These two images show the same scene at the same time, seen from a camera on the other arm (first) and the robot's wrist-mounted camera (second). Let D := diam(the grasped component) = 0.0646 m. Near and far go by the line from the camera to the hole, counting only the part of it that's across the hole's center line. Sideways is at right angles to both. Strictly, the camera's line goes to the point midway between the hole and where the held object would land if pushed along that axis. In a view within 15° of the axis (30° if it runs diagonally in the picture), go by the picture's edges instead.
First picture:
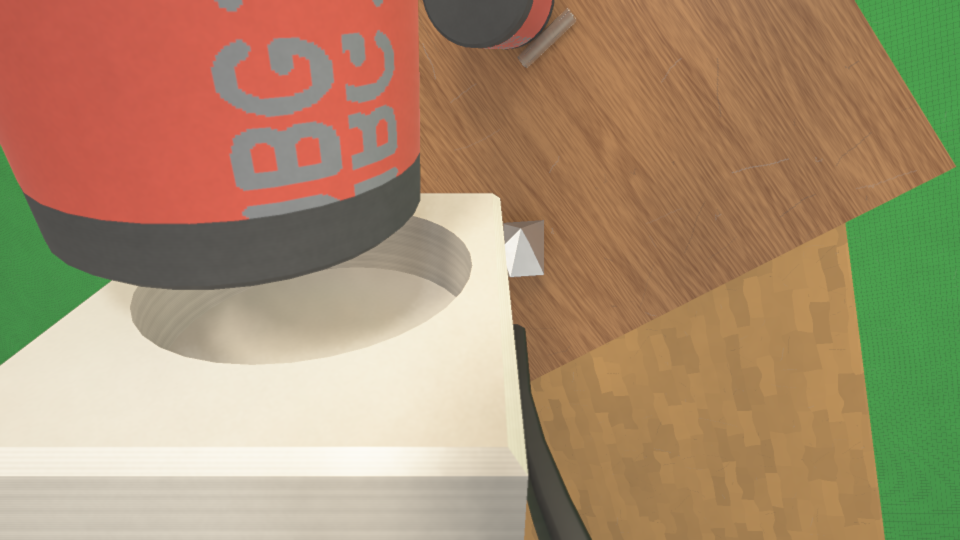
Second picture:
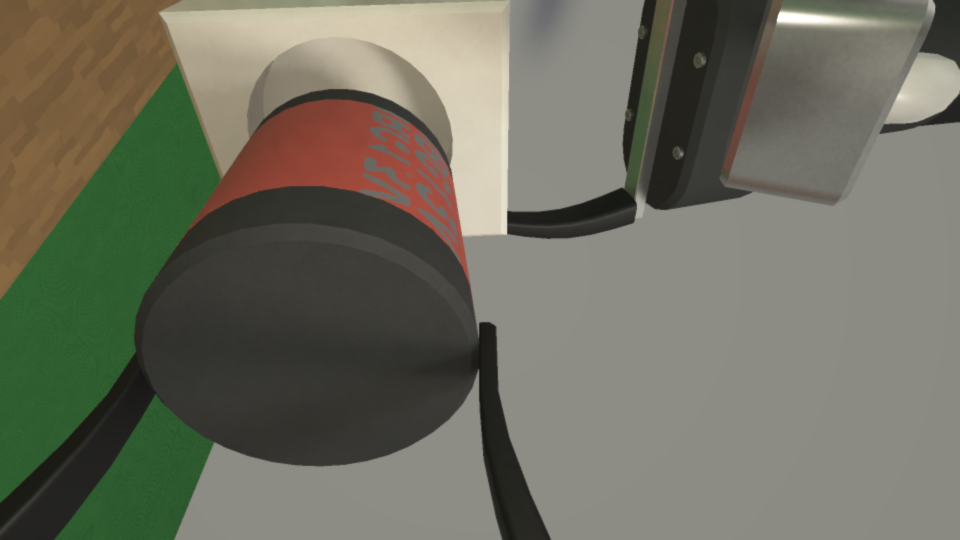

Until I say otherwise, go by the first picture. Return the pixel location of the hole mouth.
(314, 265)
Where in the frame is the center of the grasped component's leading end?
(254, 202)
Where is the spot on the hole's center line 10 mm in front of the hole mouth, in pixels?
(306, 220)
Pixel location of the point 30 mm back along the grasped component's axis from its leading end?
(220, 35)
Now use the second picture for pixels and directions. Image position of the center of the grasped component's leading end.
(352, 190)
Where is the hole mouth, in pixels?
(352, 143)
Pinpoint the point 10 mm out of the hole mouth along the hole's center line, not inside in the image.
(347, 157)
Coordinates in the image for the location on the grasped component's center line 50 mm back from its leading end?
(333, 284)
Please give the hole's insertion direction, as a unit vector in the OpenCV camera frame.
[-0.04, -0.62, 0.78]
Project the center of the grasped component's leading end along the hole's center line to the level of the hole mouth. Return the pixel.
(358, 169)
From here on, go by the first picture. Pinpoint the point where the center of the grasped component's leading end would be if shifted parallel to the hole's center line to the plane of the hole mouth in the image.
(268, 266)
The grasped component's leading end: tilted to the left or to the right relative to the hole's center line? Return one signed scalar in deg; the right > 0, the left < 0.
-1.0
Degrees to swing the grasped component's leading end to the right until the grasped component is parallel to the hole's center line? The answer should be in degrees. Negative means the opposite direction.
1.0
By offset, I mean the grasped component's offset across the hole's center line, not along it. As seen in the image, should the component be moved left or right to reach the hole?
Right
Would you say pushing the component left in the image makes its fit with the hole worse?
Yes
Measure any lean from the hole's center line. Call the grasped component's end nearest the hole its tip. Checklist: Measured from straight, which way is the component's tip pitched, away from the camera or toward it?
The tip is pitched 4.9° away from the camera.
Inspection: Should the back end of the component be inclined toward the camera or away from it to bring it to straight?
The back end should be inclined 4.9° away from the camera.
